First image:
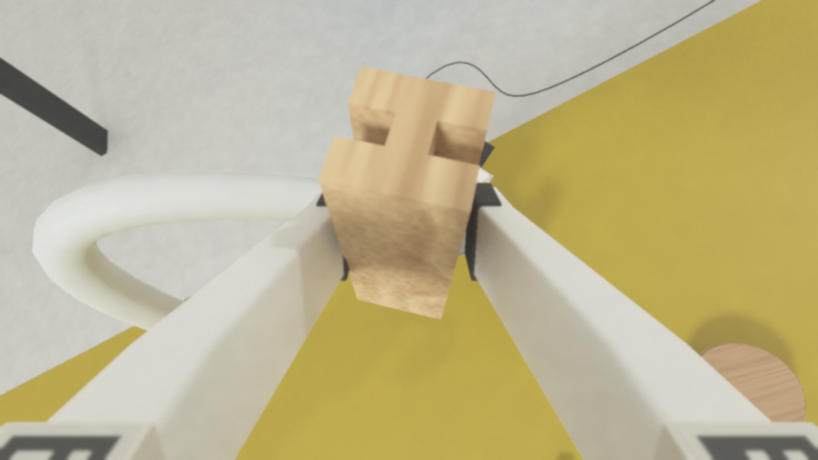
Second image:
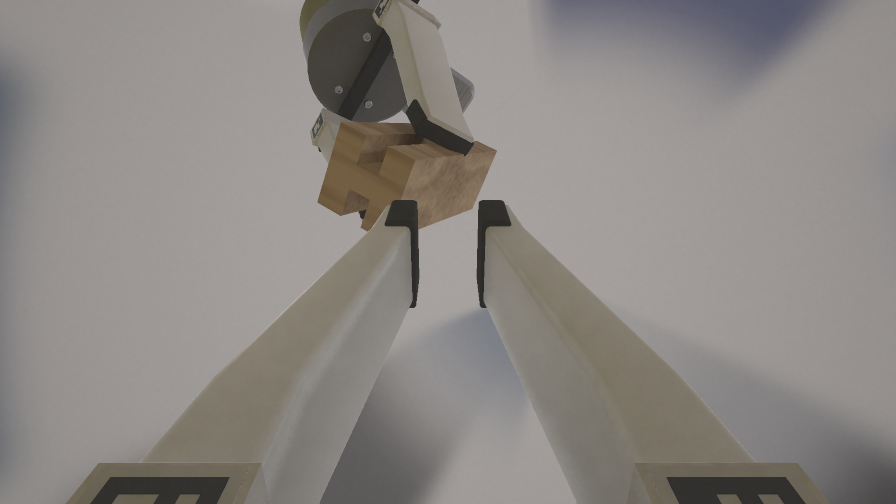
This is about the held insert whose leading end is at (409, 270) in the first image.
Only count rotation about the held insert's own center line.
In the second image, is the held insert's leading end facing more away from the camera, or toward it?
toward
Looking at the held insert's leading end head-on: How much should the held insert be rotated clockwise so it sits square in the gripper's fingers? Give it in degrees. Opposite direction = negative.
14
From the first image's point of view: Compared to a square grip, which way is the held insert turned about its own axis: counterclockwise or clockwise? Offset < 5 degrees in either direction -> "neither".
clockwise
